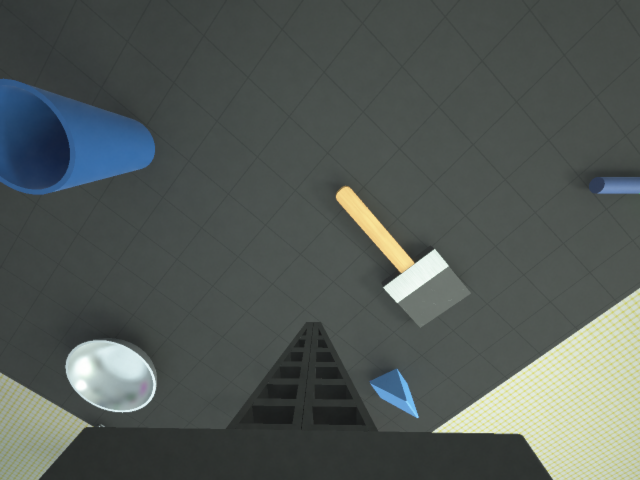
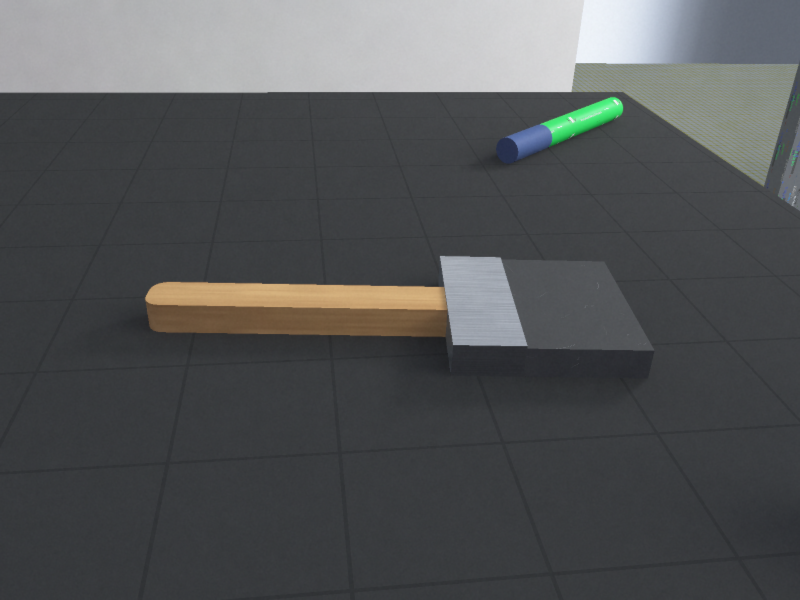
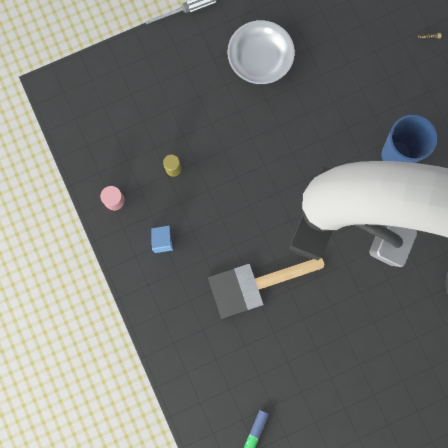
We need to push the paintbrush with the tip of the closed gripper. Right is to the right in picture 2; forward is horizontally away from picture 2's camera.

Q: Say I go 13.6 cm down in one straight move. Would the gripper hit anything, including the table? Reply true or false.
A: false
